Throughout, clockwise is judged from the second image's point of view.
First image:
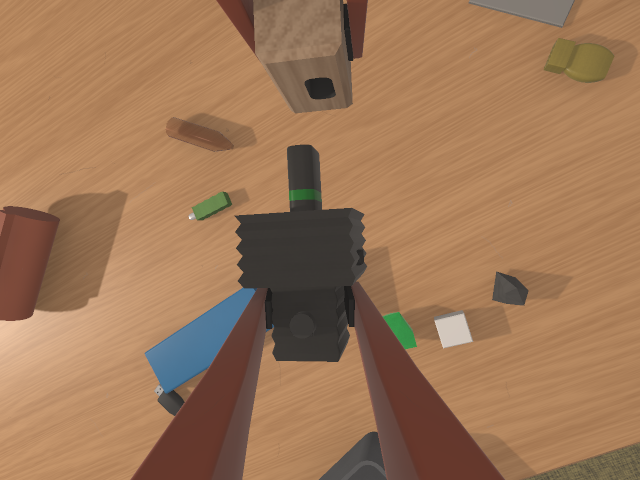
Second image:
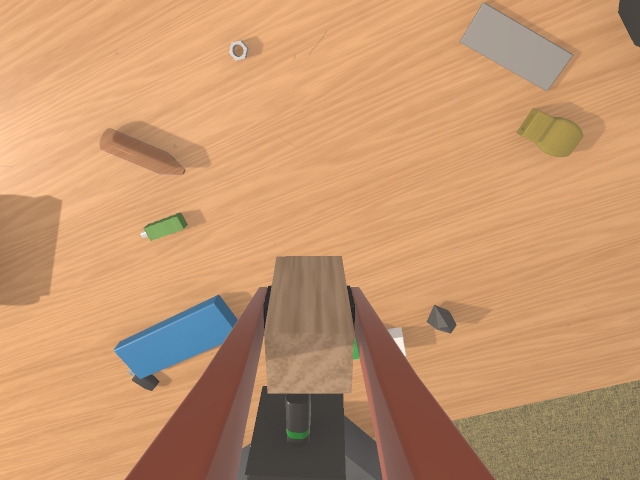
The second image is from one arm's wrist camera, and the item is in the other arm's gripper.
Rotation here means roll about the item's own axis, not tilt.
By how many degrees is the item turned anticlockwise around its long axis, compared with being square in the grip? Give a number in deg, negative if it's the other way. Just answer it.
-13
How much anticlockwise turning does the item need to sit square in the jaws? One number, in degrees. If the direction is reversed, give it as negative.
13
